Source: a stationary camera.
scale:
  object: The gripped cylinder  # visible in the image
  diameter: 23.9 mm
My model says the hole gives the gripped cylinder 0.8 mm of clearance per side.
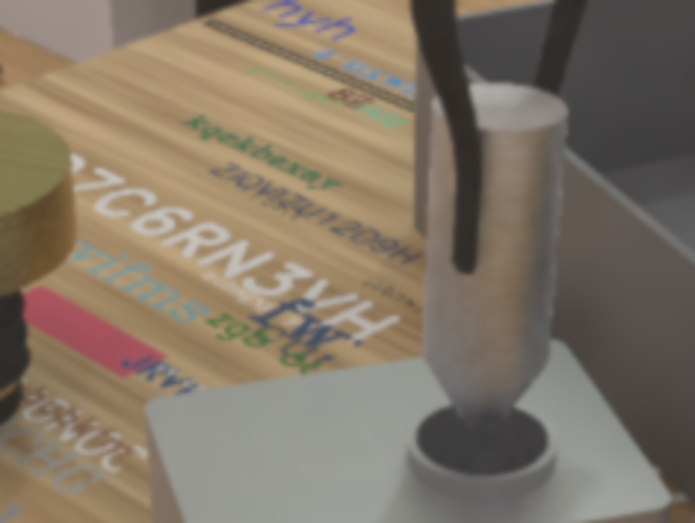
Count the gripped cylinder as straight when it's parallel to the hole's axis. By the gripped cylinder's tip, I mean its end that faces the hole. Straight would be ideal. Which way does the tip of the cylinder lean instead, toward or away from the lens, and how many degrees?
Toward the lens, 4.9°
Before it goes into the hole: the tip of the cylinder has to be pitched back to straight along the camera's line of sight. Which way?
Away from the lens
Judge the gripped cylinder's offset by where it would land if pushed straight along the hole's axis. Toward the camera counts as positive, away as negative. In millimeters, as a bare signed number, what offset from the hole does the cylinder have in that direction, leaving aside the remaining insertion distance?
-2
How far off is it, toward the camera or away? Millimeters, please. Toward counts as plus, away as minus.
-2 mm
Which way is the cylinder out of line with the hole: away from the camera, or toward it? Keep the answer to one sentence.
It is out of line away from the camera.
